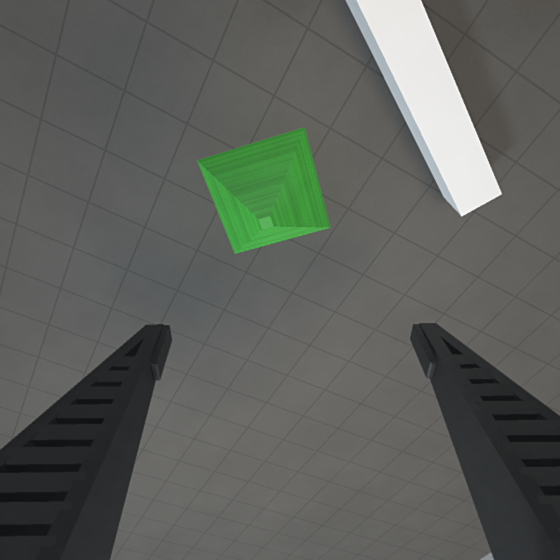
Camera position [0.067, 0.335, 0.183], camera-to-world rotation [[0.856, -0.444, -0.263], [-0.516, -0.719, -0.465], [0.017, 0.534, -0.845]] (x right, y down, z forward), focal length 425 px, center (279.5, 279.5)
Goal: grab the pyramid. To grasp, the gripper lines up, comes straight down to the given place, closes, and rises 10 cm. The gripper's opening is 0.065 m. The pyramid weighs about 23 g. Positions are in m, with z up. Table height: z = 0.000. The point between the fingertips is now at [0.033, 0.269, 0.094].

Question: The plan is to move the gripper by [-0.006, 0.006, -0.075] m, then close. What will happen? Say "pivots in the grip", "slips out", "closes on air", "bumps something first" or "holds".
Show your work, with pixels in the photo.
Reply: Open fingertips: [187, 213] and [342, 213]
Their height above the table: 0.019 m
Way in: clear.
The fingers overlap it by 0.011 m from their tips.
They meet a corner or a slope.
That's too steep for friction to hold.
Answer: slips out

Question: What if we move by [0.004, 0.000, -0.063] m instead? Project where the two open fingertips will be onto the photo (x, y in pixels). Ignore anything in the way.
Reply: [210, 225] and [375, 225]

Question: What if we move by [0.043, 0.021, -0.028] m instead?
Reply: [266, 150] and [500, 151]
